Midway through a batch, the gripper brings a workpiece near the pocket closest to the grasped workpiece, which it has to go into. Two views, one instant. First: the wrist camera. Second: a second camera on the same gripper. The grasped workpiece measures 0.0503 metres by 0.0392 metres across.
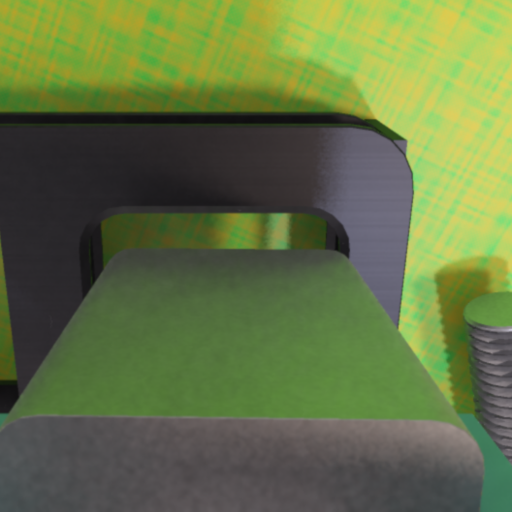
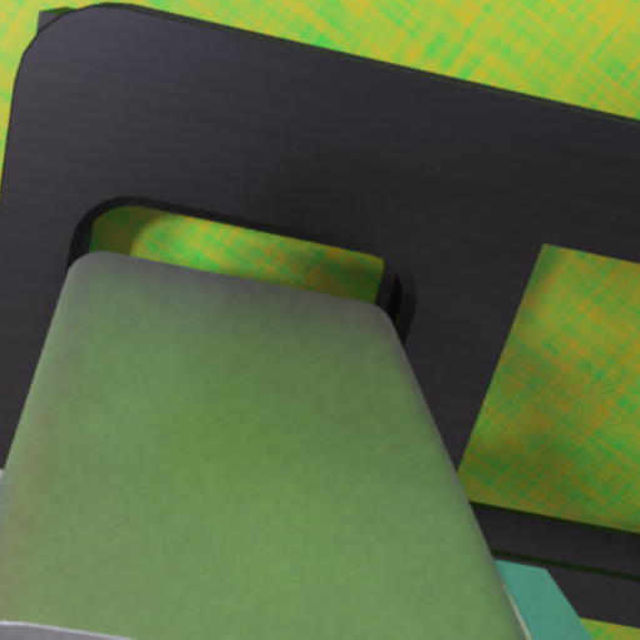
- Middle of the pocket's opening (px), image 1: x=214, y=308
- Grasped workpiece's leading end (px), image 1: x=229, y=340
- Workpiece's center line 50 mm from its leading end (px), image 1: x=230, y=483
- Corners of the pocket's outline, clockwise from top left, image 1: x=85, y=215, x=343, y=215, x=330, y=391, x=98, y=391
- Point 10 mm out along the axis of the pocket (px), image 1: x=214, y=328
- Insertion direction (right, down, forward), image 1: [0.00, -0.35, 0.94]
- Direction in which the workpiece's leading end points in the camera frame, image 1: [0.03, -0.25, 0.97]
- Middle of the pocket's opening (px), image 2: x=226, y=353
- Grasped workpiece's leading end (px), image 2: x=211, y=386
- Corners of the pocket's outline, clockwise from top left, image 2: x=90, y=197, x=418, y=266, x=346, y=489, x=49, y=433
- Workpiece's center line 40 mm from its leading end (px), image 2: x=216, y=575
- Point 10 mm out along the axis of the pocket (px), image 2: x=228, y=378
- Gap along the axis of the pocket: 0.015 m
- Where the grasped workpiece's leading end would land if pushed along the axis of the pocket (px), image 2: x=210, y=348
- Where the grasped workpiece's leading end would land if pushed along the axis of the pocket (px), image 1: x=227, y=309
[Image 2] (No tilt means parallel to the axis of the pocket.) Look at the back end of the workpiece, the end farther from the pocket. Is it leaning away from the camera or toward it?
Away
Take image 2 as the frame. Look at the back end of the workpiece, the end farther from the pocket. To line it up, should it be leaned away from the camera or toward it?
Toward it
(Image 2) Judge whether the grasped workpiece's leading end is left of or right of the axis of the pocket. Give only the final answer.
Left
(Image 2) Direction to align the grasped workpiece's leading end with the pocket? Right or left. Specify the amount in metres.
Right, 0.003 m
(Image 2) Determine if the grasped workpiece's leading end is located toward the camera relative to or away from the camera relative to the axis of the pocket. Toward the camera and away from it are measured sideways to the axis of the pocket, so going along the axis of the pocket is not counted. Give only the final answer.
Toward
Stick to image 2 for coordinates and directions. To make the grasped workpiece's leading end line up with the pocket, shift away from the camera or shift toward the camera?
Away
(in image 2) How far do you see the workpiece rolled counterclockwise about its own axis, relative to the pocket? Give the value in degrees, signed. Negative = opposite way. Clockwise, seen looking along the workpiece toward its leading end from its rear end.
0
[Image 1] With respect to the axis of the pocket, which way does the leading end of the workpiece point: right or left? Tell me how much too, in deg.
Right, 1°
